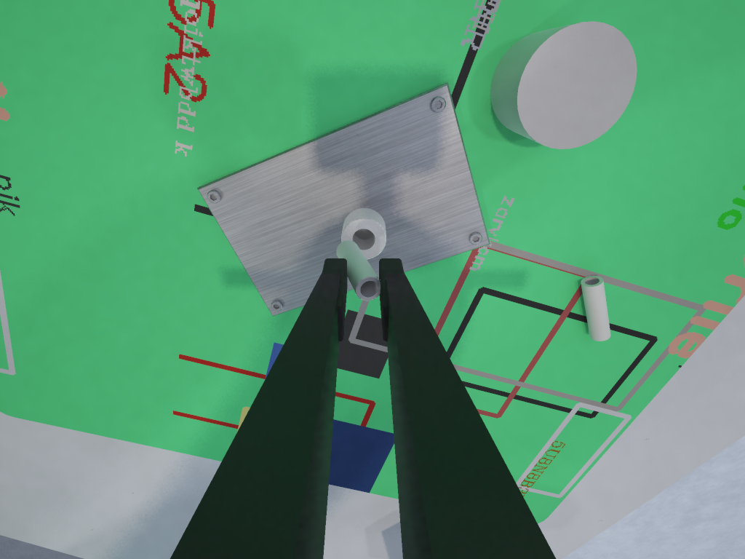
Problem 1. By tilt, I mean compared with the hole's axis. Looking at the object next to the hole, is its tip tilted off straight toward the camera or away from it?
Its tip is tilted off away from the camera.

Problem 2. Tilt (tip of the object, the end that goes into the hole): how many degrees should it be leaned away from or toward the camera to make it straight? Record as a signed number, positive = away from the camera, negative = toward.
-2.7°

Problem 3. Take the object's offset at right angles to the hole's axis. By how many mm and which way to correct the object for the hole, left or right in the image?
6 mm right

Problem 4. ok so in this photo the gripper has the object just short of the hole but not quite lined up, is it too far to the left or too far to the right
too far to the left

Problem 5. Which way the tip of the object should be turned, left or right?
It should be turned to the right.

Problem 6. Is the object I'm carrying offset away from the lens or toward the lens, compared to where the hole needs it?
It's offset away from the lens.

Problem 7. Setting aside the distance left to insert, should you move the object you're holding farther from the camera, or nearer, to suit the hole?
Nearer

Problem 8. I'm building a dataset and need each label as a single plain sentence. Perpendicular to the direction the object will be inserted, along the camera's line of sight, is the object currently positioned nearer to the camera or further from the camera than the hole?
It is positioned further from the camera.
